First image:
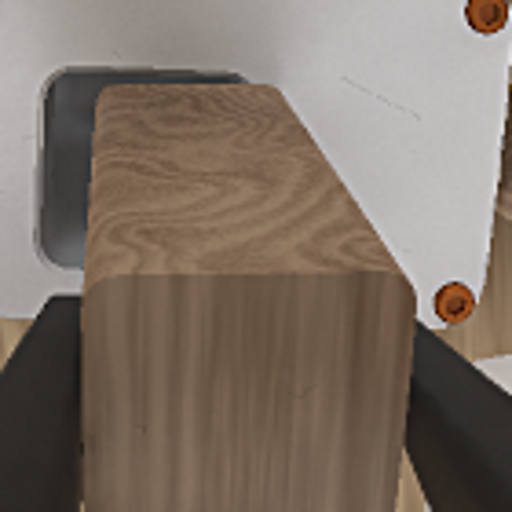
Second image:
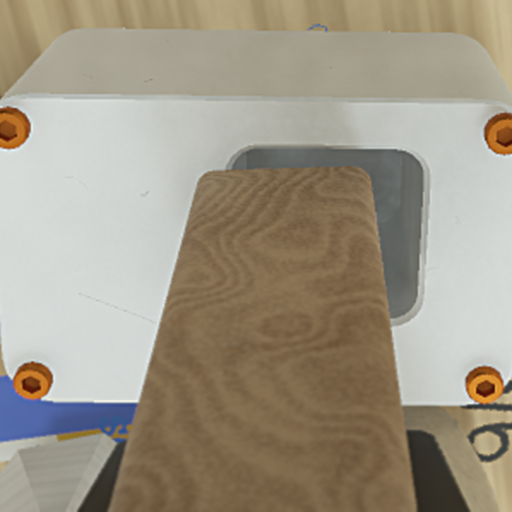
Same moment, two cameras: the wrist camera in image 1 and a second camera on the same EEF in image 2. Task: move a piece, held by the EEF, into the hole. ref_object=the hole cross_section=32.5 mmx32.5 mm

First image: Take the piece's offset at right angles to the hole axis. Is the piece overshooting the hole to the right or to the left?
right
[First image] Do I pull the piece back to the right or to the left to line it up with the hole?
left
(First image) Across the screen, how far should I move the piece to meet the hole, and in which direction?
6.7 mm to the left
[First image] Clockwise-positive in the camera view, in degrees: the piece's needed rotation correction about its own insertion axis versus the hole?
3°
